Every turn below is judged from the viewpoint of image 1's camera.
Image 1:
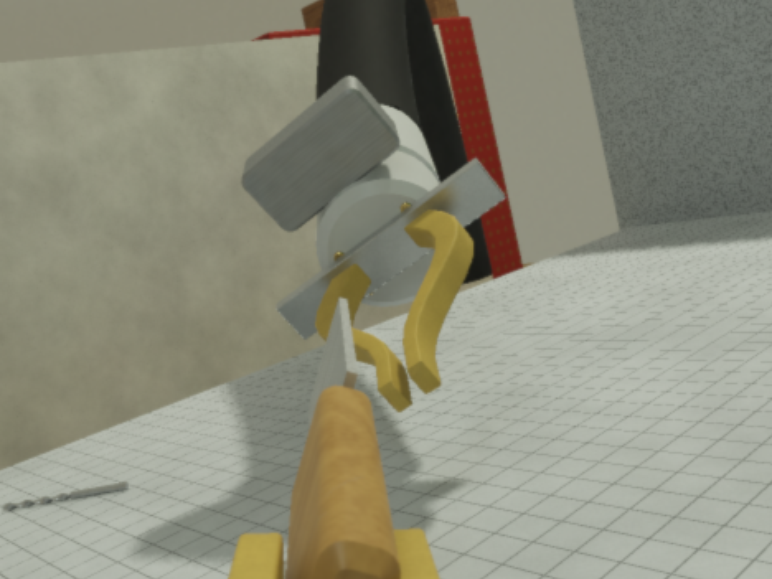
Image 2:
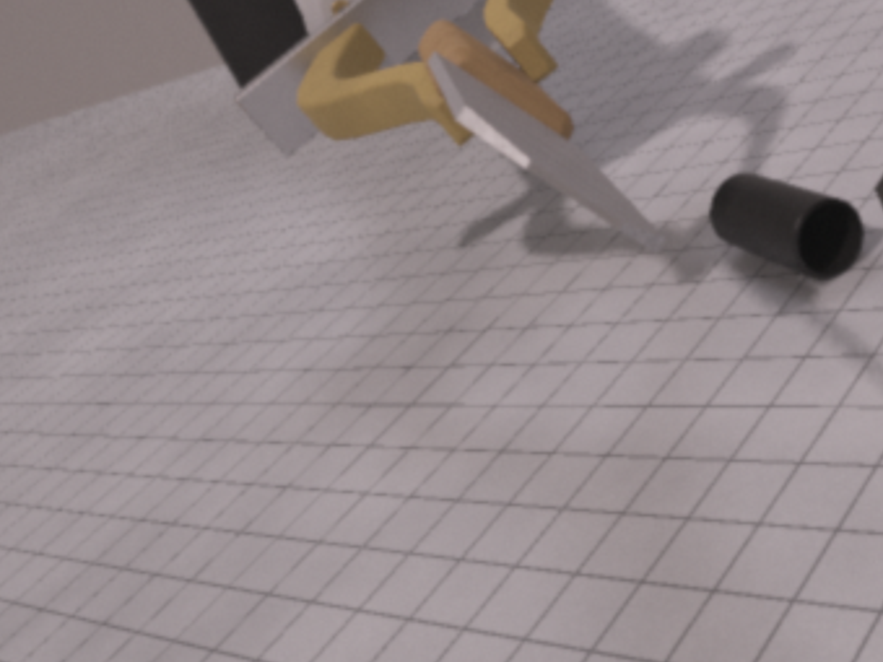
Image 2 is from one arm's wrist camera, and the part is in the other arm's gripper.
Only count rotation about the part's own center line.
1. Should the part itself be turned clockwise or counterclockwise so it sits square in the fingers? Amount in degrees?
Counterclockwise, 17°
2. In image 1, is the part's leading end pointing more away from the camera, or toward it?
Away
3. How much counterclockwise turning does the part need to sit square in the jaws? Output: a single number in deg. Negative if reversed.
+17
